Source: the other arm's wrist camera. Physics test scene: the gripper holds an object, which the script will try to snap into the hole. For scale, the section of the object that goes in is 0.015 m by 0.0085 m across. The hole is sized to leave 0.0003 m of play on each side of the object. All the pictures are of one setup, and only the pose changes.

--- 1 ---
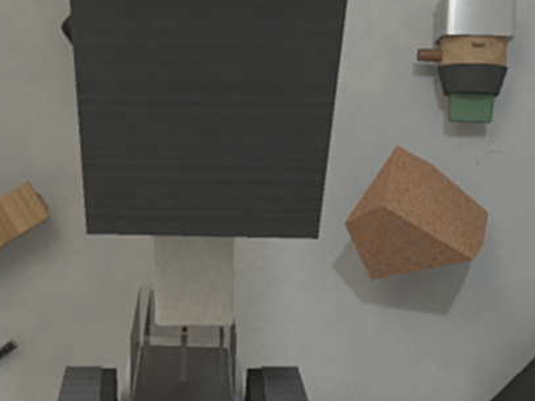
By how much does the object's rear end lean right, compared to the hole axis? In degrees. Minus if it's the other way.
-2.0
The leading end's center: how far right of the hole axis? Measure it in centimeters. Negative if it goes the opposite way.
0.12
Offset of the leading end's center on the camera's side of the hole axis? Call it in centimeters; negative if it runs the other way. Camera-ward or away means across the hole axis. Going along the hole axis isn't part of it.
0.48
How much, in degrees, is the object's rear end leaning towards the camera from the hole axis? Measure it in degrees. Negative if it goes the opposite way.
-1.4
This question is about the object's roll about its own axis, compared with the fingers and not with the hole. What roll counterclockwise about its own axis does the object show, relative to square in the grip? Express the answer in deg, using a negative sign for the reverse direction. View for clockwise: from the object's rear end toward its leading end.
0.5

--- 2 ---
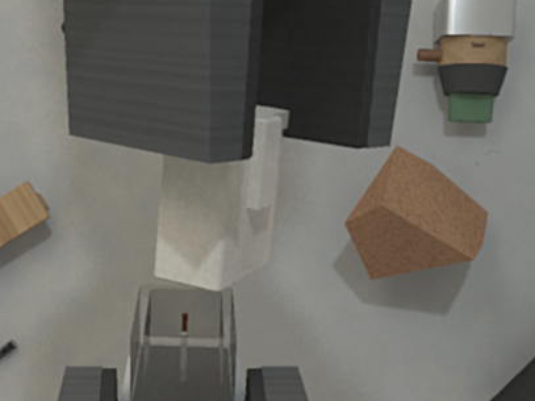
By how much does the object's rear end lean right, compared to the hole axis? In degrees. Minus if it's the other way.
3.2
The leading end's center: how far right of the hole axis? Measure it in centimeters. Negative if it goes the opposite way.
0.33
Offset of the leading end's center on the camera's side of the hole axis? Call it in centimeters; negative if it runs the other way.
0.01
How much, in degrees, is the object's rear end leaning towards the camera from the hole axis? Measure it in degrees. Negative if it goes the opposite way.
-2.2
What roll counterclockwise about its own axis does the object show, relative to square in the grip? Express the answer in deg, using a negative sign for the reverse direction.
20.0

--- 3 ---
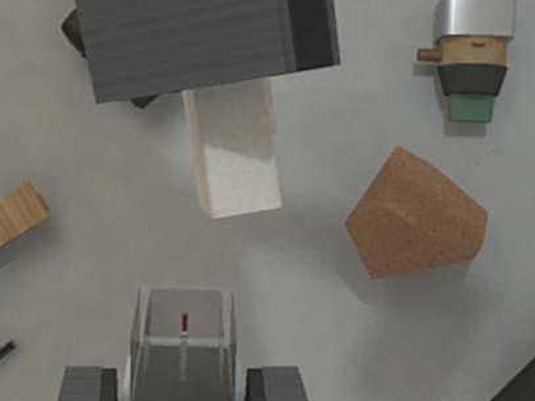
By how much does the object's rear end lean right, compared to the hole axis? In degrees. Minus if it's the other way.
-10.4
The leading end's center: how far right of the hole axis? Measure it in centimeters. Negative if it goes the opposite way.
0.63
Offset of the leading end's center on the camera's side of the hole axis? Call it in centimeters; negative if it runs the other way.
-0.97
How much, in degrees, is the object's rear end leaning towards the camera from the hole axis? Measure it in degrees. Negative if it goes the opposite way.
-8.1
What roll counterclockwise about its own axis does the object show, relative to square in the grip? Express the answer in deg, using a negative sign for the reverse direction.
26.3

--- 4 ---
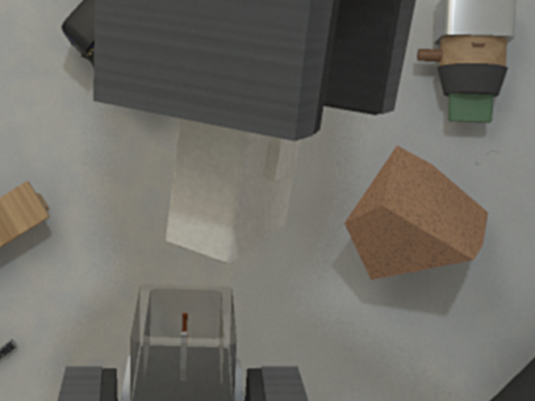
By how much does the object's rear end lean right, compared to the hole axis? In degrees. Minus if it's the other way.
5.6
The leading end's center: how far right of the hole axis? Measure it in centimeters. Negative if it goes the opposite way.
0.47
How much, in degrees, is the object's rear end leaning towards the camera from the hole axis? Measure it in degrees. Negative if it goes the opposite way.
7.1
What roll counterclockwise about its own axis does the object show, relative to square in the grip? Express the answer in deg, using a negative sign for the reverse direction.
0.5

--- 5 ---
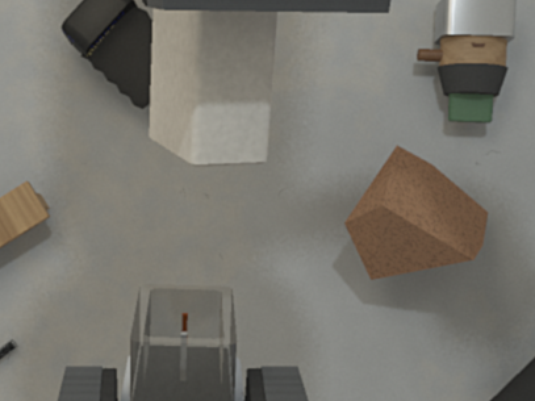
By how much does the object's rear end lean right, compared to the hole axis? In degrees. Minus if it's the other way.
1.2
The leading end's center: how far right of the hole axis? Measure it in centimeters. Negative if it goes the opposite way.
0.18
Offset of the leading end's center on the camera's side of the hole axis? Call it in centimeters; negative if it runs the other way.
0.41
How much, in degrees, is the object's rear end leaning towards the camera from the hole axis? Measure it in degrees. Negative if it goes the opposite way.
0.0

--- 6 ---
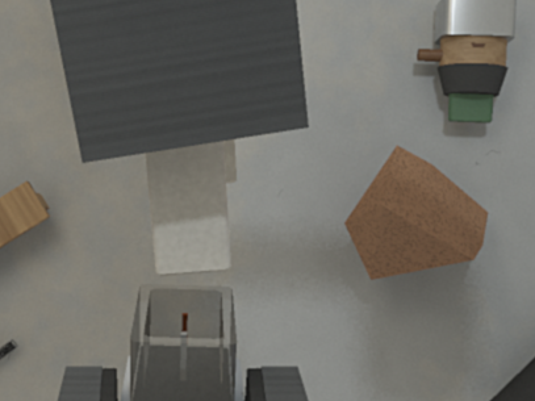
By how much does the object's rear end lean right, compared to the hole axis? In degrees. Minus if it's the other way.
-5.4
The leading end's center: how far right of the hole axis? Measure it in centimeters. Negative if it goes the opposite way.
0.06
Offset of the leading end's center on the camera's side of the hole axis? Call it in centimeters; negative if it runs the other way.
-0.14
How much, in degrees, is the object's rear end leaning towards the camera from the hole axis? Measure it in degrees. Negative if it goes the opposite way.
3.7
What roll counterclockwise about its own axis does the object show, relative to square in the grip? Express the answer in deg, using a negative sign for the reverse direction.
-0.2

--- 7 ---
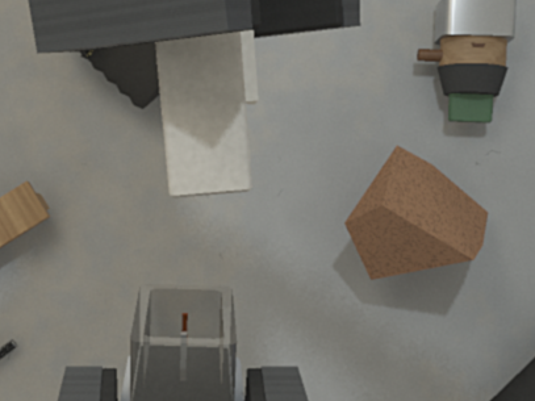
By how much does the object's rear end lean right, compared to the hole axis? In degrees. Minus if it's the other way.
-6.5
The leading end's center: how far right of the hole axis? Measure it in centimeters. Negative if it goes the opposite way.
0.26
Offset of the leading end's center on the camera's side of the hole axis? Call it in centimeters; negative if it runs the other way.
0.49
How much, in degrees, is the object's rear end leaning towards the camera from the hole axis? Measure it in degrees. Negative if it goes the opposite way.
-7.1
